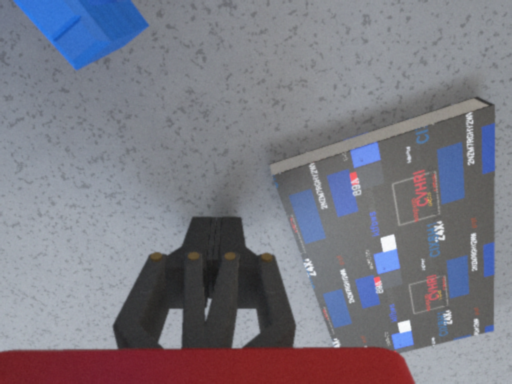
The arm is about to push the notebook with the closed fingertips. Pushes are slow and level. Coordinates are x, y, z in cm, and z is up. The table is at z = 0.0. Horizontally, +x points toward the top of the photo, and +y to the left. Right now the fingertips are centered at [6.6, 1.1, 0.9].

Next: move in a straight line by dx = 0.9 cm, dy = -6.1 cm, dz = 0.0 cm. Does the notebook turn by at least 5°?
Yes.

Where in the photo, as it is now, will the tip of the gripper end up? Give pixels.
[338, 218]

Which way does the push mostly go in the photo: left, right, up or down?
right

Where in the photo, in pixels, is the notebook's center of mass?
[396, 257]

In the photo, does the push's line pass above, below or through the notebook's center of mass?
Above it

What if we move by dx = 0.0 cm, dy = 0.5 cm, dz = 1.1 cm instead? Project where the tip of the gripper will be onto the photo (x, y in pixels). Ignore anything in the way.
[204, 249]
